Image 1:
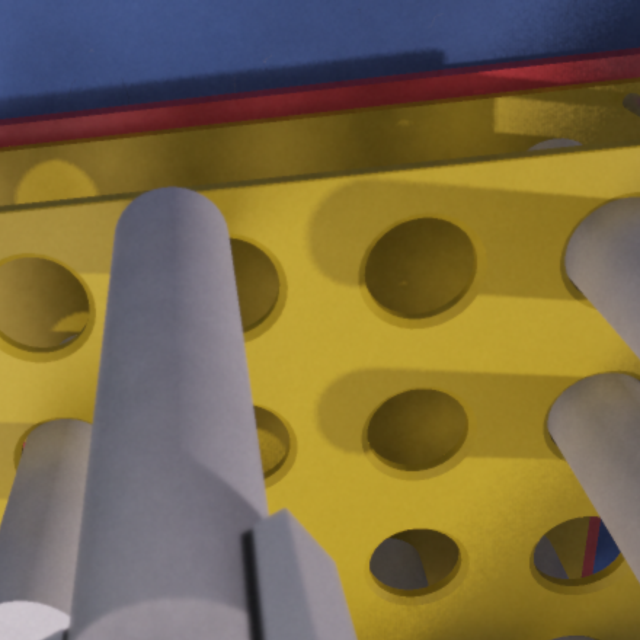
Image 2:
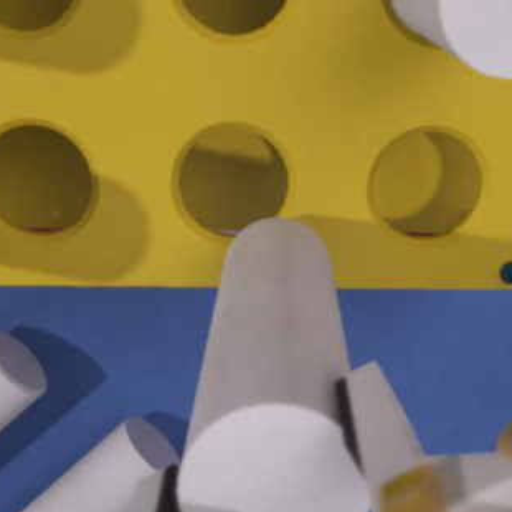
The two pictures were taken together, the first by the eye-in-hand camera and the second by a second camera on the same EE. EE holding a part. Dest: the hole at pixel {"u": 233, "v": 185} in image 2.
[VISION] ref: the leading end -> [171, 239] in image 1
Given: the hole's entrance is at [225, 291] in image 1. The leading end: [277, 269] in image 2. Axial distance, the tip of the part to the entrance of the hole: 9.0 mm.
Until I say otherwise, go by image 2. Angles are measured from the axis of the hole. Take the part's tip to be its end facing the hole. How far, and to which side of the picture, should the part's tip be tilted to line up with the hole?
2° to the left
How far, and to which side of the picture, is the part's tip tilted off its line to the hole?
2° to the right
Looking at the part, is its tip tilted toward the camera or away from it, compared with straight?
away
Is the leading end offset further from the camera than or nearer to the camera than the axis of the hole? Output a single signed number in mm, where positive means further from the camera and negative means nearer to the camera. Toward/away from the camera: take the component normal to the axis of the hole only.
20.6
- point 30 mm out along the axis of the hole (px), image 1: [227, 346]
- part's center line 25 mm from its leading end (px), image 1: [172, 287]
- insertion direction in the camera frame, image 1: [0.03, -0.49, 0.87]
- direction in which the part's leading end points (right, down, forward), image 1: [-0.01, -0.54, 0.84]
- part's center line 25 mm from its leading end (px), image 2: [277, 296]
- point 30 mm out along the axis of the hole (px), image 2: [232, 216]
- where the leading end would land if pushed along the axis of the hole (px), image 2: [276, 259]
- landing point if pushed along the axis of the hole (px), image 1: [172, 226]
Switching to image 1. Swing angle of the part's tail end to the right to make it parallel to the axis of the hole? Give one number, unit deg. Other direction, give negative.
-2
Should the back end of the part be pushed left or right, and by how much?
Left, 2°
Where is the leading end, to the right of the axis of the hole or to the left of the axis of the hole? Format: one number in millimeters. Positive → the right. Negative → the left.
-14.1
